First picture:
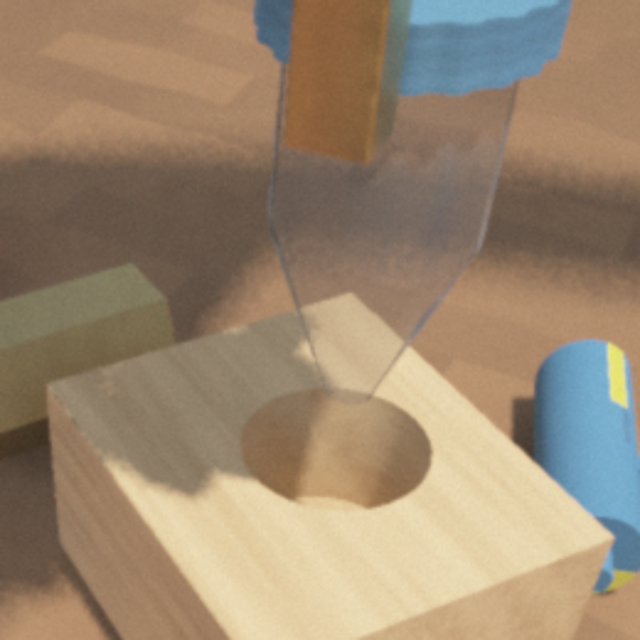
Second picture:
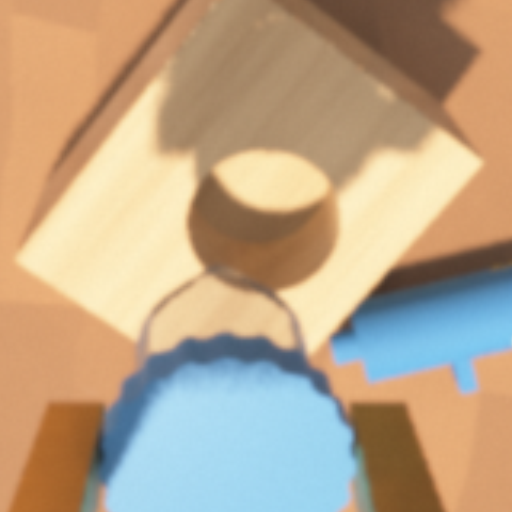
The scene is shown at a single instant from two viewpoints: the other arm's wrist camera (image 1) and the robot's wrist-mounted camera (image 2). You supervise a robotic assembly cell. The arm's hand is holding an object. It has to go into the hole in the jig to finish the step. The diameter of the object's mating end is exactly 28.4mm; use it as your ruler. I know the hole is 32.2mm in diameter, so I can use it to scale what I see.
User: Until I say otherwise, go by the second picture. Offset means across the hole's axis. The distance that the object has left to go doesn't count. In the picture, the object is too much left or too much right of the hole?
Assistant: Too much left
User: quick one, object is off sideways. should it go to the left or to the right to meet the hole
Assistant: to the right
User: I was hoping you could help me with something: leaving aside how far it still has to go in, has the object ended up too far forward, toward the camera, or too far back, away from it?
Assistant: back
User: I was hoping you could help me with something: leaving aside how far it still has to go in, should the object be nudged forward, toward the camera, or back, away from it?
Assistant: forward
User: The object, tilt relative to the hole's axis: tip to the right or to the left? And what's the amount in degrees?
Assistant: 1° left
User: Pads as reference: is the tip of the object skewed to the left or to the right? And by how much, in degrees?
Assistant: 2° left
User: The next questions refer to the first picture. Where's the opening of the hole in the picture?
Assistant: x=335, y=446
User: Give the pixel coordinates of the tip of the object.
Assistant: x=348, y=390
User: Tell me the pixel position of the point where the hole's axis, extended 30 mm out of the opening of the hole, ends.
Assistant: x=360, y=281
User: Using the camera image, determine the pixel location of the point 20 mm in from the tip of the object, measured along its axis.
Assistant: x=368, y=264
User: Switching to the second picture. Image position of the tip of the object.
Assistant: x=217, y=281
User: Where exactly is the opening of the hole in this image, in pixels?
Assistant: x=263, y=224
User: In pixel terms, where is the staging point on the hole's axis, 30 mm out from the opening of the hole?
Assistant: x=272, y=293
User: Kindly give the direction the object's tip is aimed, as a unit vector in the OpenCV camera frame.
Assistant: [-0.03, -0.29, 0.96]
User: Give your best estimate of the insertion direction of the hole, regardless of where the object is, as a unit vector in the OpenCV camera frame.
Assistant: [-0.01, -0.29, 0.96]
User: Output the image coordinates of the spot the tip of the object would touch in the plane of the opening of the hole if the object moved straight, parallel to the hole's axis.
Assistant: x=216, y=239
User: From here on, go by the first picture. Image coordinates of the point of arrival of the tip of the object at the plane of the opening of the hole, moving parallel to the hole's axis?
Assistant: x=333, y=487
